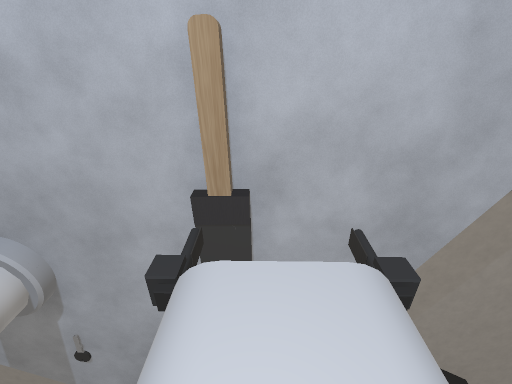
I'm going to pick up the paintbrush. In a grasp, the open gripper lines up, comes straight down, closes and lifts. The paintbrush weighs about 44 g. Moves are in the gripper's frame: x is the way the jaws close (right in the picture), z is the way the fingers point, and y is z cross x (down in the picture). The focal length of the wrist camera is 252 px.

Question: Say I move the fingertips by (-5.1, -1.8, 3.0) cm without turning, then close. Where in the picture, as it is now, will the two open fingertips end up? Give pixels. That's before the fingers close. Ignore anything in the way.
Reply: (143, 192) and (274, 193)

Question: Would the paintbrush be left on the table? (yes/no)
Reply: no
